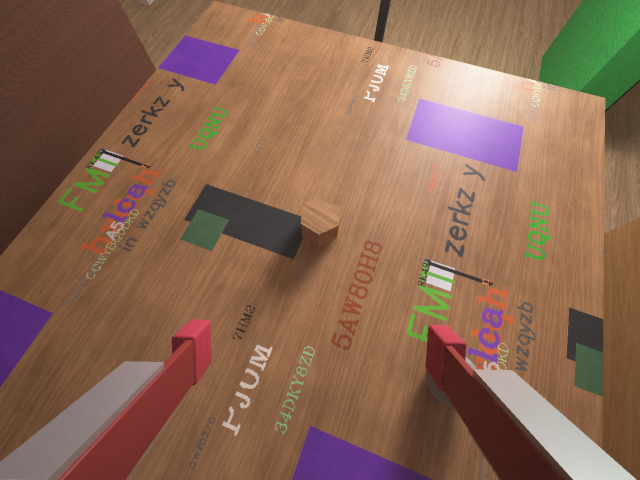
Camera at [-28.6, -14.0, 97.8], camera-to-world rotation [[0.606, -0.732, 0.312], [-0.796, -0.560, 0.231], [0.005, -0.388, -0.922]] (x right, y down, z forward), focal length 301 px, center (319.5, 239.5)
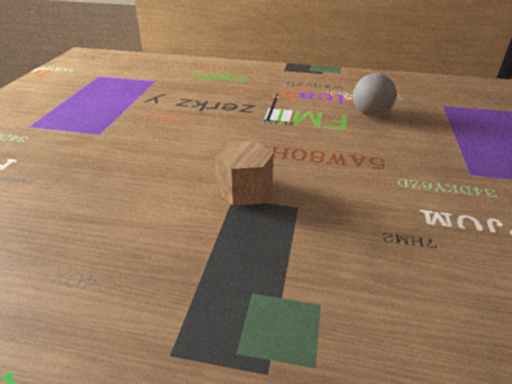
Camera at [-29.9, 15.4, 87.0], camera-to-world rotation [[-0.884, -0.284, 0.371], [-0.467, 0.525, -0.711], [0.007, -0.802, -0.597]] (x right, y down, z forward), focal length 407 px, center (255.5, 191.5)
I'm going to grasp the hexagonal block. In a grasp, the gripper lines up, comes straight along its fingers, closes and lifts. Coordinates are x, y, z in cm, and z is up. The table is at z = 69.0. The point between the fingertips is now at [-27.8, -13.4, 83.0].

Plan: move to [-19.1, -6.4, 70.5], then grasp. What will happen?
It's held firmly, and lifts cleanly.

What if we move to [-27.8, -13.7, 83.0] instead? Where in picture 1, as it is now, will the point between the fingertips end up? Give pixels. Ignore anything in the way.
[323, 348]

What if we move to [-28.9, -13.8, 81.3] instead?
[311, 369]

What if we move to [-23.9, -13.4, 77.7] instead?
[354, 300]

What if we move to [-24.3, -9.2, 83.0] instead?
[296, 238]
